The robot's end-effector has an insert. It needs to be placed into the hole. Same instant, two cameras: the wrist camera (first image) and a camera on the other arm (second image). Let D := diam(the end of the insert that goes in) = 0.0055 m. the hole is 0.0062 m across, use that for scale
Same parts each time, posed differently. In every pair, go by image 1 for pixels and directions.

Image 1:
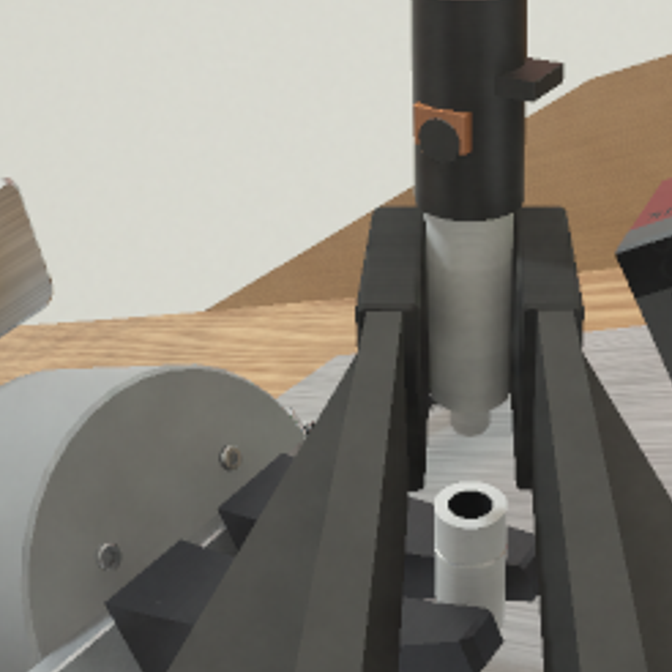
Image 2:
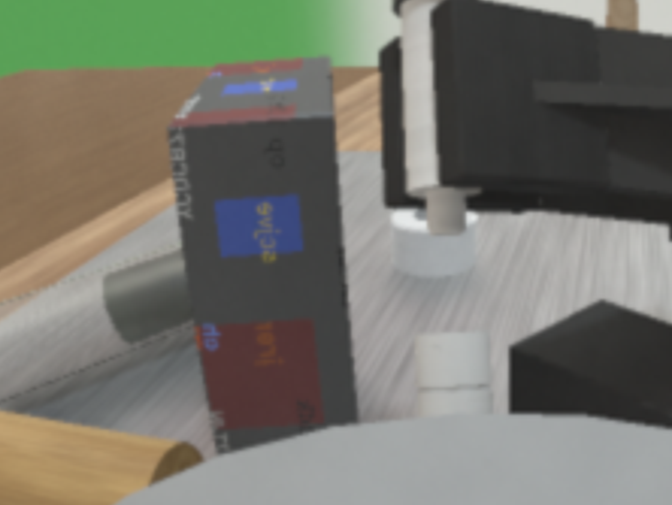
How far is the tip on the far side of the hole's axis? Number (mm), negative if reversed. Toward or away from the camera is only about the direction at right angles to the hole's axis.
0
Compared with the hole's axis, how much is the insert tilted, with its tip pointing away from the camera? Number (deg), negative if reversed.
0
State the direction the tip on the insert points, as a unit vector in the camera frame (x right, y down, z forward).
[0.00, 0.94, 0.35]
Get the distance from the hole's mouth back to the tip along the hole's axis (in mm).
14

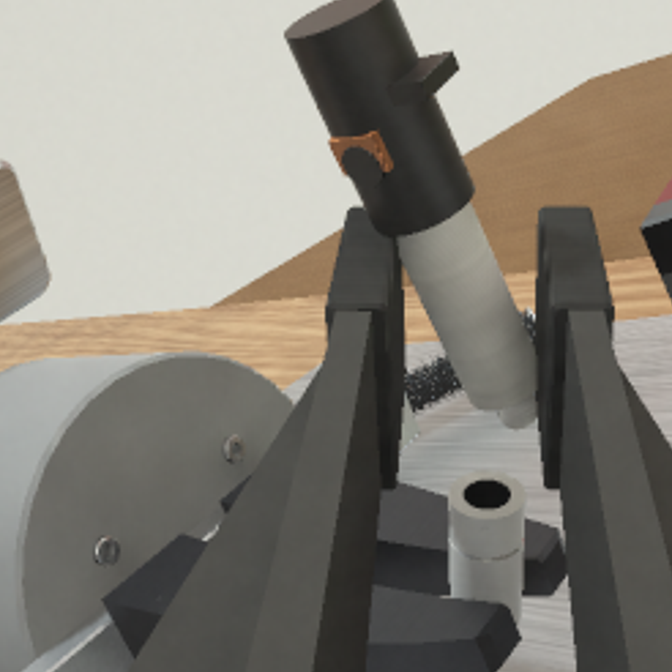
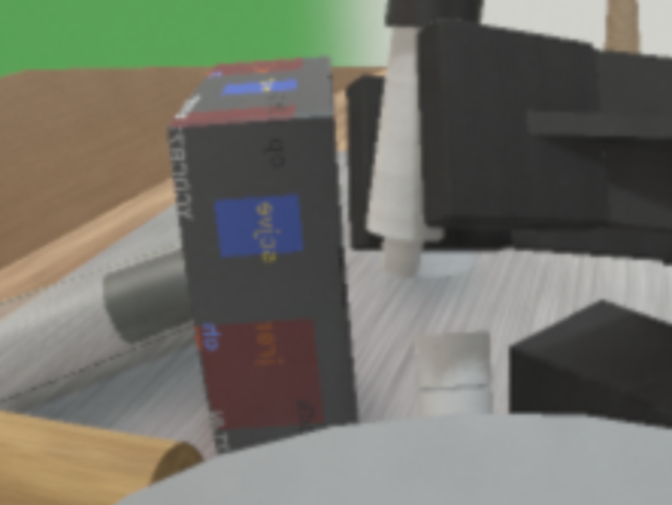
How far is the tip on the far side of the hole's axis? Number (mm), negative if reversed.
+6
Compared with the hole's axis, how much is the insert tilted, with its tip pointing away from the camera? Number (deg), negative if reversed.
+1
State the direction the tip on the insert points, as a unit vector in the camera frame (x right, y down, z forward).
[0.37, 0.87, 0.34]
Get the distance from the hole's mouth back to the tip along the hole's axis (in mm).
9

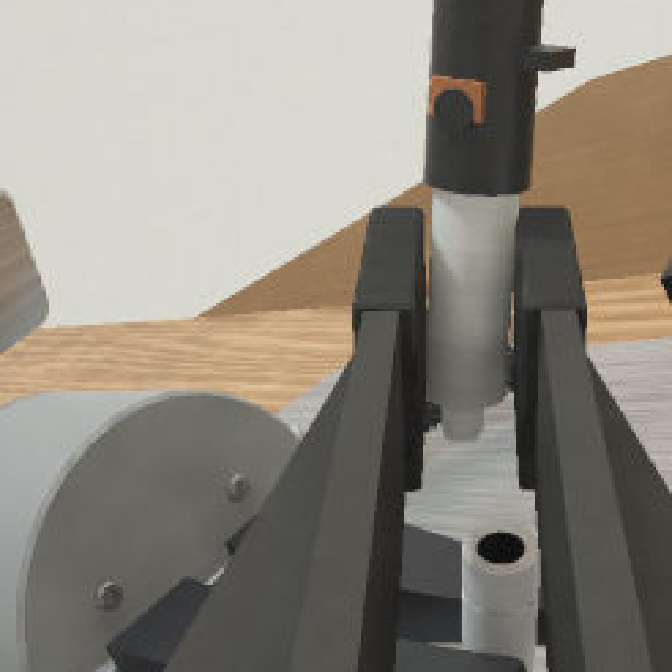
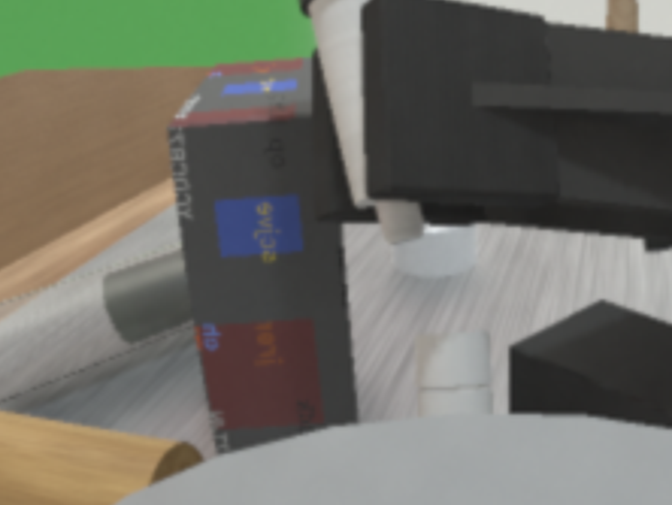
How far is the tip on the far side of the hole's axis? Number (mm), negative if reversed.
+9
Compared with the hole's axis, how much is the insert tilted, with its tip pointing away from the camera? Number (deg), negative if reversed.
-11
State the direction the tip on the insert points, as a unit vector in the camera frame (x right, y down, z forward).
[-0.06, 0.98, 0.16]
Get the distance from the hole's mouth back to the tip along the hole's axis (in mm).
12

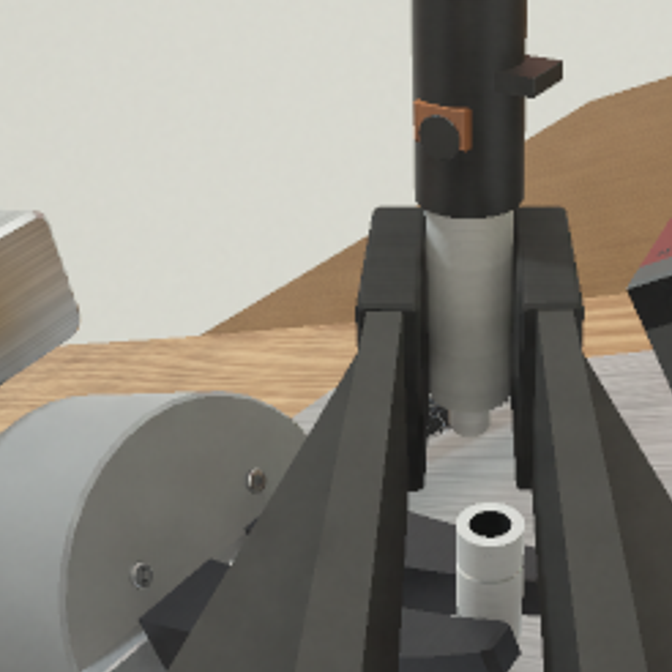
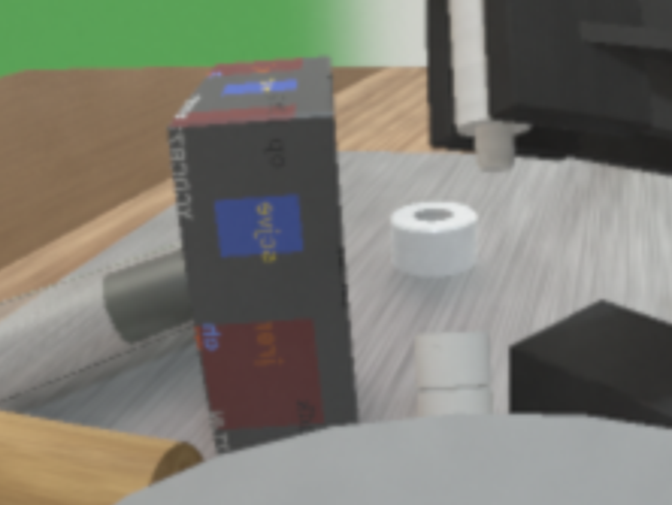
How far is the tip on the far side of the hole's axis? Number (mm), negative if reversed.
-7
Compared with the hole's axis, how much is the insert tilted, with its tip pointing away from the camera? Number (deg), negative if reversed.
0
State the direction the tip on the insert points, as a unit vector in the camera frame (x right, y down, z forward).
[0.00, 0.94, 0.34]
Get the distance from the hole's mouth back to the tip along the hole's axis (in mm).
23

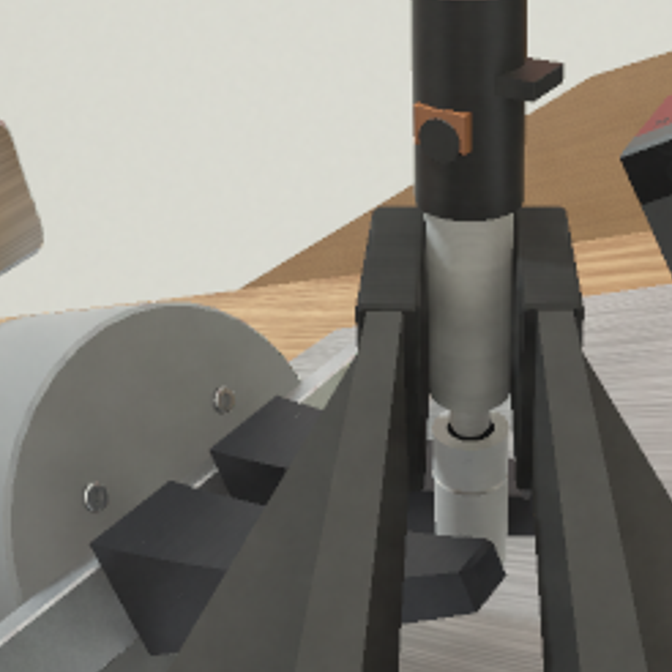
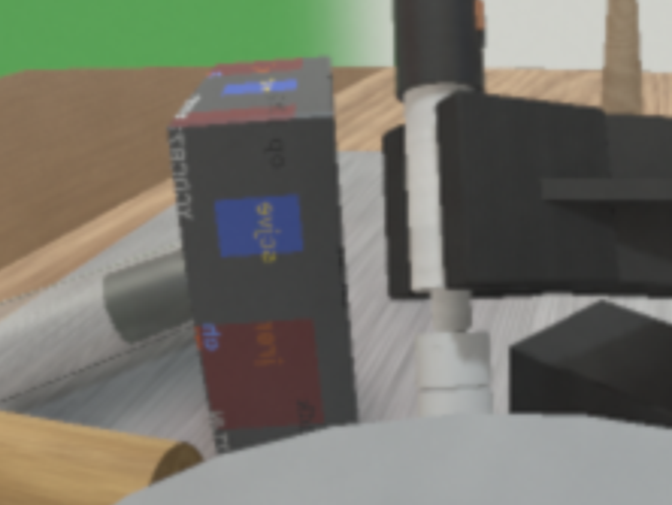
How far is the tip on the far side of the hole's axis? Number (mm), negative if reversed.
0
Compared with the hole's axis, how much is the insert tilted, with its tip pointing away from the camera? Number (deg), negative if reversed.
0
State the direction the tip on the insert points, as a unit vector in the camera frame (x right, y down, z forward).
[0.00, 0.94, 0.35]
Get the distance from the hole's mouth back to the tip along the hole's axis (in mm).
0
